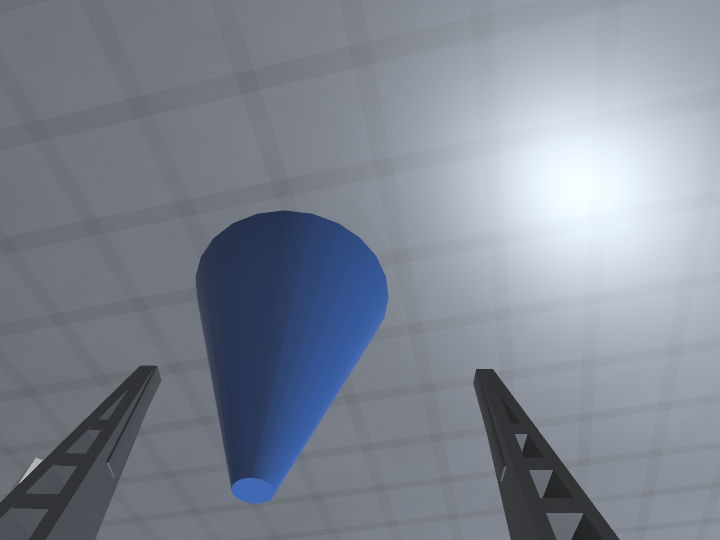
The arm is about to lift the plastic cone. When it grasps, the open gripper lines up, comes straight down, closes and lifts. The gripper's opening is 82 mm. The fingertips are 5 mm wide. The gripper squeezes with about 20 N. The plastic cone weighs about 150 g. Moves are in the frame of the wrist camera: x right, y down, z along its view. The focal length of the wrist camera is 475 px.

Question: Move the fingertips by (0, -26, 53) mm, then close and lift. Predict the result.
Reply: A finger hits the plastic cone on the way in.

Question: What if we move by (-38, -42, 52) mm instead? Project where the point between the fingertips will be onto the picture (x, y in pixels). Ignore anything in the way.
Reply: (228, 230)

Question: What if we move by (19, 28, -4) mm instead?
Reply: (389, 488)

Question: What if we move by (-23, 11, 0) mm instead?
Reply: (229, 417)

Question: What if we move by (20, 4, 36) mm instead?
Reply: (386, 363)

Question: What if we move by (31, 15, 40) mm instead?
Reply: (418, 393)

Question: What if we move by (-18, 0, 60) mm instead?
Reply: (284, 340)

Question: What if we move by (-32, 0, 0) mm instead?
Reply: (194, 374)
